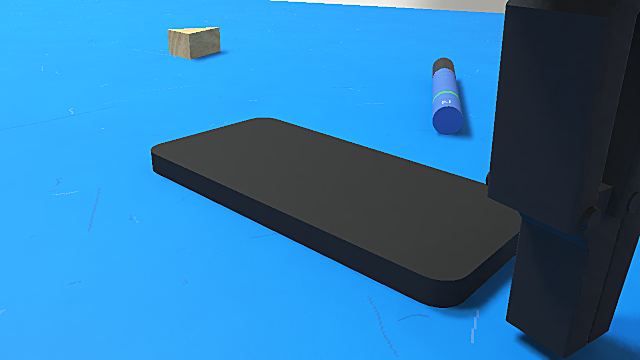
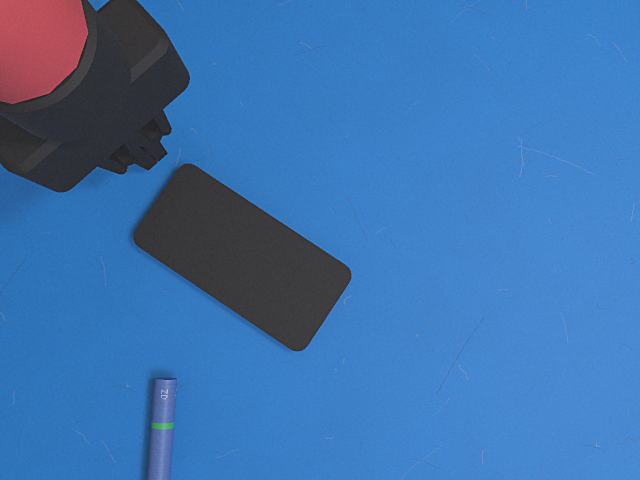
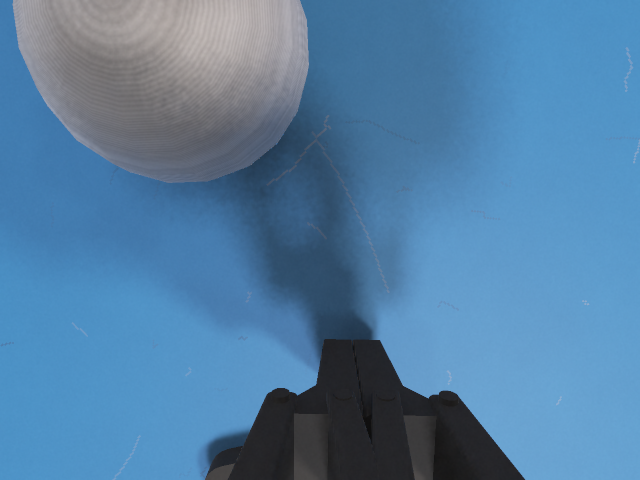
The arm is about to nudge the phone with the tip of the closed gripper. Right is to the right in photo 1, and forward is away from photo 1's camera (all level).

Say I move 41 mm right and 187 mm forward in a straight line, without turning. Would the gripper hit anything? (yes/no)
yes
